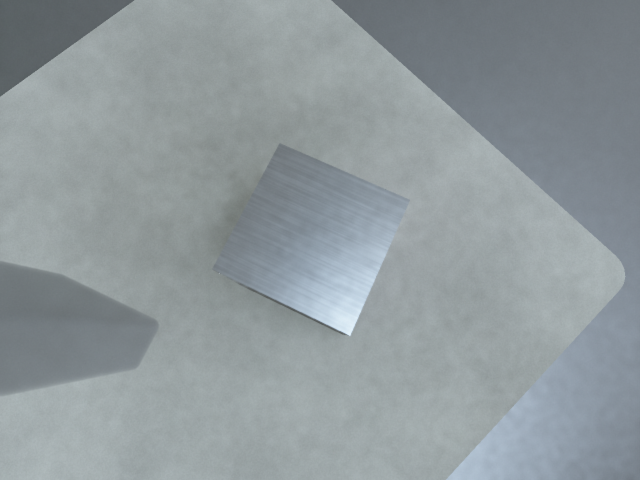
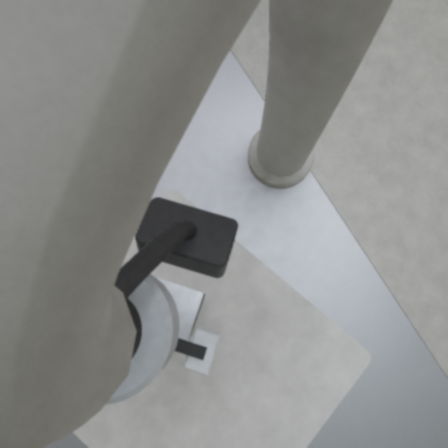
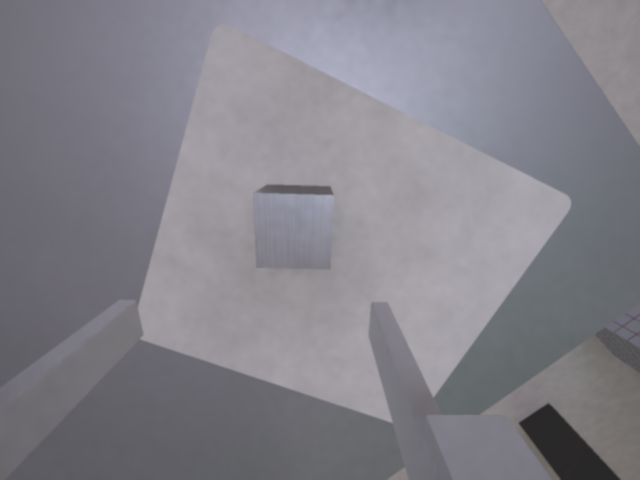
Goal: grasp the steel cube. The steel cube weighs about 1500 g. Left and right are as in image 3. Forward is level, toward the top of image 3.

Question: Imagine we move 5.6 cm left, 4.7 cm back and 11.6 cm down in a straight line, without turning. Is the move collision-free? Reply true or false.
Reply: true
